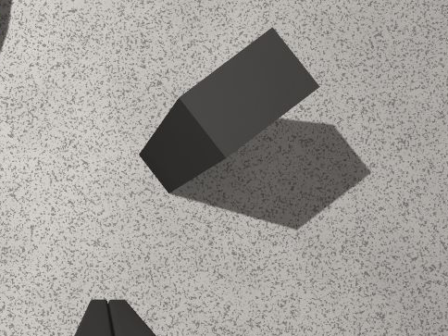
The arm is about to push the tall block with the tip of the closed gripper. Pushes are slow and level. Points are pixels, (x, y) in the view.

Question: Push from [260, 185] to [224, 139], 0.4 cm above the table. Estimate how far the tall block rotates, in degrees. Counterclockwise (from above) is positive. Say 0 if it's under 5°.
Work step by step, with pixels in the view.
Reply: In the view, it goes mostly up.
The center of mass is at [209, 128]. Projected to the push's height, it's at [185, 149].
The push's line passes right of the center of mass.
Pushing up, right of the center of mass, turns it counterclockwise.
Answer: 18
